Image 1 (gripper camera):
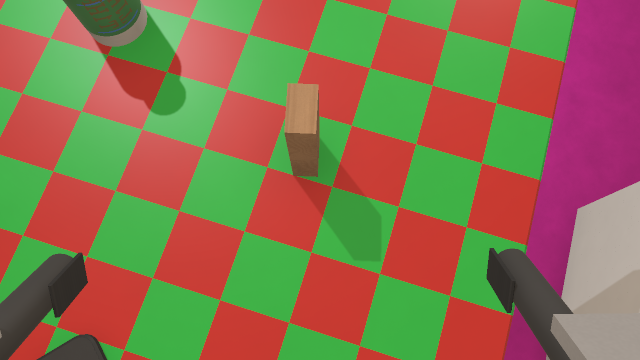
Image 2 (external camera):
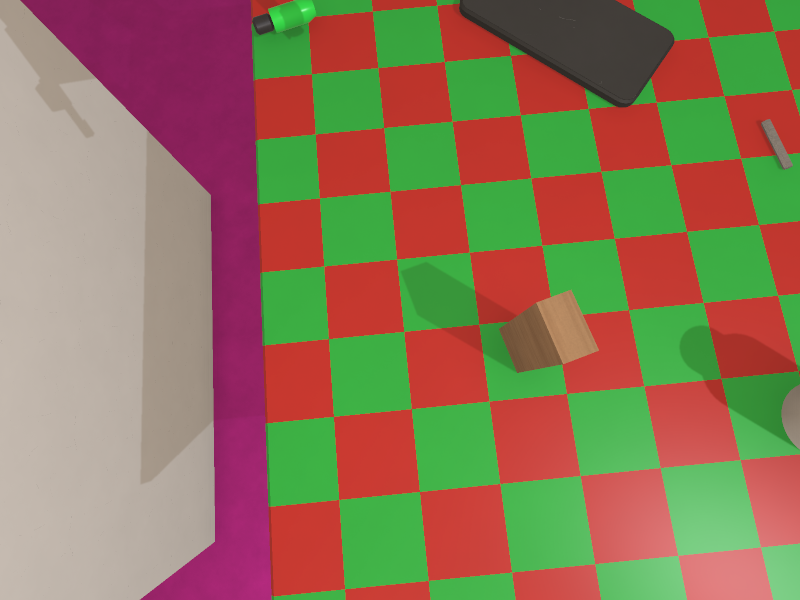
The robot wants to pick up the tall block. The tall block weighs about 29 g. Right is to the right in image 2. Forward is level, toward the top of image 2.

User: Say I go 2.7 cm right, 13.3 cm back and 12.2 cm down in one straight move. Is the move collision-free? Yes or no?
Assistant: Yes
